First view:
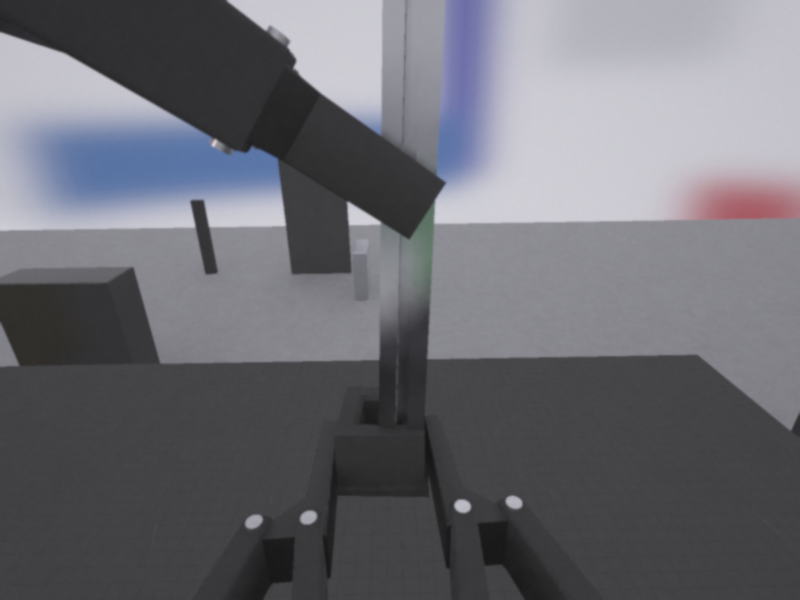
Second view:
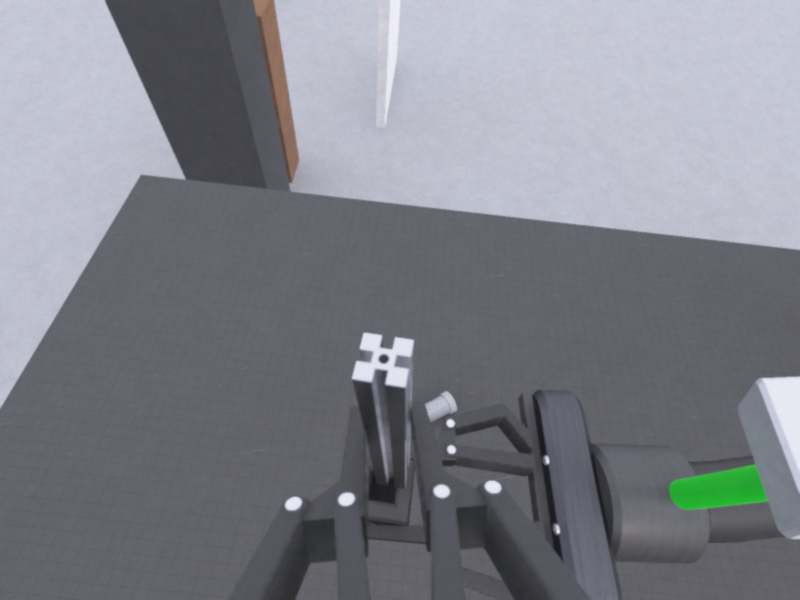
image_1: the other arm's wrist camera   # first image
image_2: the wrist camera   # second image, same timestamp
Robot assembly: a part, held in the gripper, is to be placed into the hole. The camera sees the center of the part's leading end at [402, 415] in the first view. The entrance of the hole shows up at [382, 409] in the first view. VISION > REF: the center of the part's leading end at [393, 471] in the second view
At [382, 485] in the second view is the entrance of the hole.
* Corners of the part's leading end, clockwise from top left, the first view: [383, 402], [424, 404], [423, 430], [378, 427]
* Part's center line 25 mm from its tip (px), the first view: [404, 350]
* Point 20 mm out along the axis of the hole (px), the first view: [380, 359]
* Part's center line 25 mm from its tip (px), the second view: [392, 459]
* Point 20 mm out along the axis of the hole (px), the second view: [380, 478]
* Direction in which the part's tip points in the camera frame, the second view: [0.01, 0.57, 0.82]
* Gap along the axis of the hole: 0.08 cm
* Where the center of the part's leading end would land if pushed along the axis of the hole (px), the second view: [393, 472]
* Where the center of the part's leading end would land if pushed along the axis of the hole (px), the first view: [402, 417]

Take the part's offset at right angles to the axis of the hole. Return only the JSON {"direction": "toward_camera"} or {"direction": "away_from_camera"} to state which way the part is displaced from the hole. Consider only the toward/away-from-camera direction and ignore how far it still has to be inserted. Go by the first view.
{"direction": "toward_camera"}

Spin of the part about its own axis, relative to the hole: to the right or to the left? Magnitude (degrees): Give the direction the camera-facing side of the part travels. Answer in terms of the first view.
2° left

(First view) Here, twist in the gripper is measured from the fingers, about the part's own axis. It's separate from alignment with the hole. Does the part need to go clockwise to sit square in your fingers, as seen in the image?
No

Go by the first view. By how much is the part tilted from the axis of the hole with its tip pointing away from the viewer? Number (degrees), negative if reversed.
-1

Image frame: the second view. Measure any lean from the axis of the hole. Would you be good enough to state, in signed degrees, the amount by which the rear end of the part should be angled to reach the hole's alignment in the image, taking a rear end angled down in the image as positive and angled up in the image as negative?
+2°

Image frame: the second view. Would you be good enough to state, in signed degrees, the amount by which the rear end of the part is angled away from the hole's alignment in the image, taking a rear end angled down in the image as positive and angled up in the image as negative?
-2°
